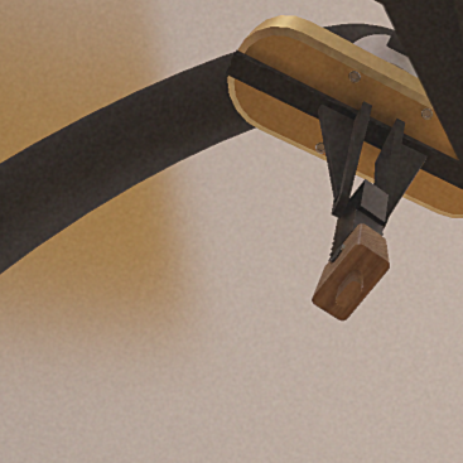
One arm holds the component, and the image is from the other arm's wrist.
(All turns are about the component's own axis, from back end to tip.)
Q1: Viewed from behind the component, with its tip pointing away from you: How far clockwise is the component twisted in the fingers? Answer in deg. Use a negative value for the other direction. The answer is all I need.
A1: -11

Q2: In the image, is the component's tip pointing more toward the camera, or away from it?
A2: toward

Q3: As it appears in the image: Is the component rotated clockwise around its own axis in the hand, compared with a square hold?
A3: yes

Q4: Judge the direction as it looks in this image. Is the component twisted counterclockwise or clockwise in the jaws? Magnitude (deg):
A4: 11° clockwise

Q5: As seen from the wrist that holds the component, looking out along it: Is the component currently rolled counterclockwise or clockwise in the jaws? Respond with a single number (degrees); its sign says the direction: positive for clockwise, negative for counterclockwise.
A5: -11
